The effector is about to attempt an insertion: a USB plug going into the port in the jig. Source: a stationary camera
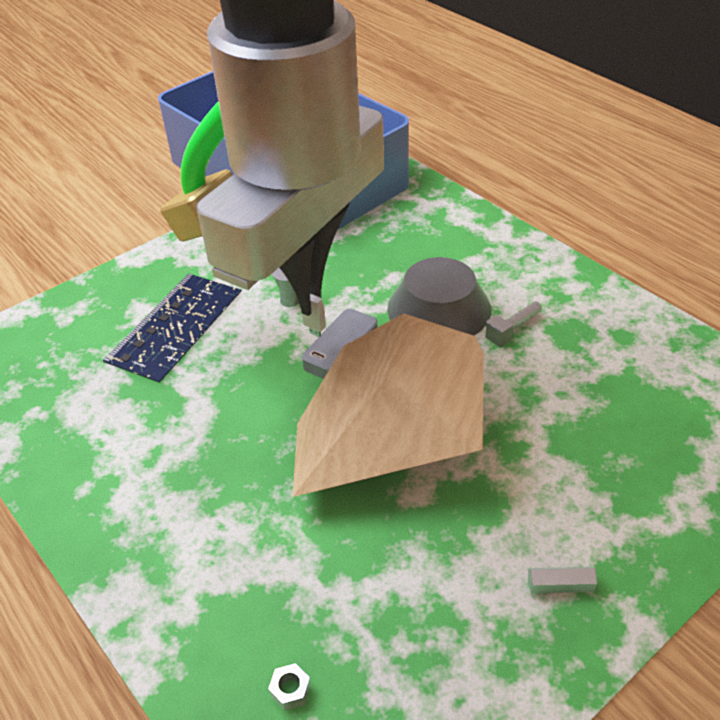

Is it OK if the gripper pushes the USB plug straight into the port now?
Yes. It's lined up and straight, so slide it straight in.
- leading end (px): (315,334)
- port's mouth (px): (318,355)
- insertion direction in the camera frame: [0.04, 0.71, 0.70]
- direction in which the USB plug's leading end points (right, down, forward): [0.04, 0.71, 0.70]
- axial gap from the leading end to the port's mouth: 17.5 mm
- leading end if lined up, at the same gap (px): (315,334)
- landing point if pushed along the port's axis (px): (317,354)
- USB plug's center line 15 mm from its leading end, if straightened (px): (313,316)
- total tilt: 0 degrees
